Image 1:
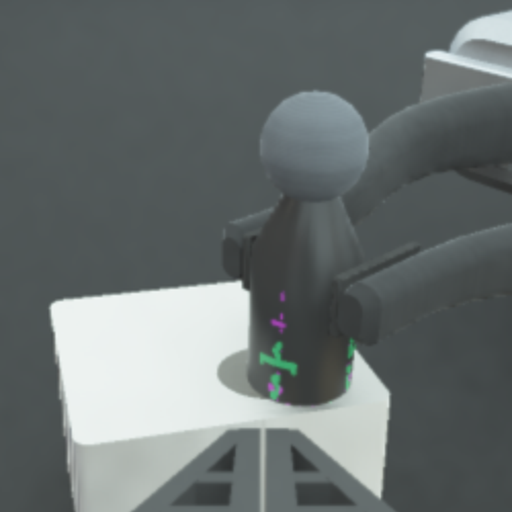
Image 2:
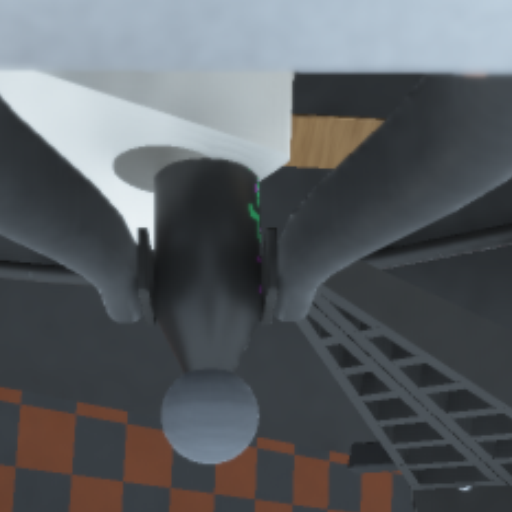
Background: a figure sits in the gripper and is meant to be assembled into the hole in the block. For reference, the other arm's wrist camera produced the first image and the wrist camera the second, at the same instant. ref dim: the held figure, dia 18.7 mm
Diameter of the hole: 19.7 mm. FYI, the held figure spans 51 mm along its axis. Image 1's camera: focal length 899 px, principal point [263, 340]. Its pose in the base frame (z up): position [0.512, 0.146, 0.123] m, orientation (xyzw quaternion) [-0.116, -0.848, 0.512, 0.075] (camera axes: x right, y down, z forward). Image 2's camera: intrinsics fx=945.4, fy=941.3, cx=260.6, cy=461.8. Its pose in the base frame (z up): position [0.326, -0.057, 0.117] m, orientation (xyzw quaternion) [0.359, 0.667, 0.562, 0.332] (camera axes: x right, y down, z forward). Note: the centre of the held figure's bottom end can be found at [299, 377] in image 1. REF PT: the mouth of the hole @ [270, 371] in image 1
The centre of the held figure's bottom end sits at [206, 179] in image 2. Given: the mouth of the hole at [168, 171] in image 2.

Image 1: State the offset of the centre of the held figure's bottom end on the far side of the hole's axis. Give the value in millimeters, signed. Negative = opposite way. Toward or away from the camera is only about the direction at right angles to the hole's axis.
-4
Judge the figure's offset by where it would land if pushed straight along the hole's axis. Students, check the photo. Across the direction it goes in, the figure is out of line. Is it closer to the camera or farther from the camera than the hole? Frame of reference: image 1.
Closer
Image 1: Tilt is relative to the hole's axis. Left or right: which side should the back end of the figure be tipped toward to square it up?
Left
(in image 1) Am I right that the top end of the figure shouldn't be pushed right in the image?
Yes
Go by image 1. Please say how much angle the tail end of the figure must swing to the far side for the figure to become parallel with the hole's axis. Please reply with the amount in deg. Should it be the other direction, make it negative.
3
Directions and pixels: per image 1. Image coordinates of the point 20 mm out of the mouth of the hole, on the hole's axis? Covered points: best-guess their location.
[271, 271]
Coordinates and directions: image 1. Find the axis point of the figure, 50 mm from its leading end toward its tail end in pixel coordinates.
[317, 99]
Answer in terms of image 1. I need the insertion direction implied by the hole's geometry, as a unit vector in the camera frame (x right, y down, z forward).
[-0.01, 0.89, 0.46]
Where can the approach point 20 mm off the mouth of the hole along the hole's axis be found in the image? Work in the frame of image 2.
[162, 279]
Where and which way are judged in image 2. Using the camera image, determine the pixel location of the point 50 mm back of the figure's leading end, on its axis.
[210, 458]
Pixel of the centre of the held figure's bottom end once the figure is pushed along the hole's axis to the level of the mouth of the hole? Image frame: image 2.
[206, 172]
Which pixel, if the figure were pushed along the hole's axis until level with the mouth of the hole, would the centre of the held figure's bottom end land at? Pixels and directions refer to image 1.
[298, 384]
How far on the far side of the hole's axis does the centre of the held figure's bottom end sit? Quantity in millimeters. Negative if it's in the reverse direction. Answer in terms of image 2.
-1
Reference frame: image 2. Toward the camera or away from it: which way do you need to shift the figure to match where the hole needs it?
Away
